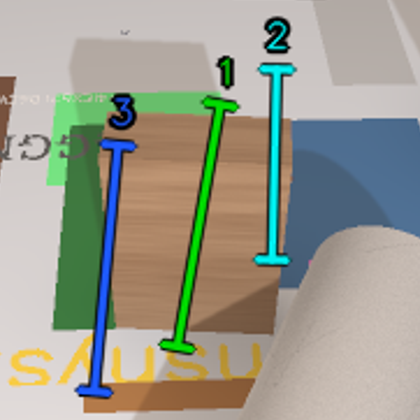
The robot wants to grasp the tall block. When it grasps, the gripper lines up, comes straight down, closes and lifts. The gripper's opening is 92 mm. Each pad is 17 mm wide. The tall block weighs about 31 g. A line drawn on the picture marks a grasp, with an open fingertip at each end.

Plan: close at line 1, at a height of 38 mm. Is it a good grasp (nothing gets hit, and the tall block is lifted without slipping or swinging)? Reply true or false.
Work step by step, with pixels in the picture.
Open fingertips: (177, 346) and (220, 104)
Way in: clear.
The fingers overlap it by 25 mm from their tips.
Width at the pads: 18 mm
Once gripped, the pads press on it head-on.
Weight: about 31 g
Center of mass: (196, 231), 1 mm horizontally from the middle of where it's gripped
The pads can hold that.
Answer: true
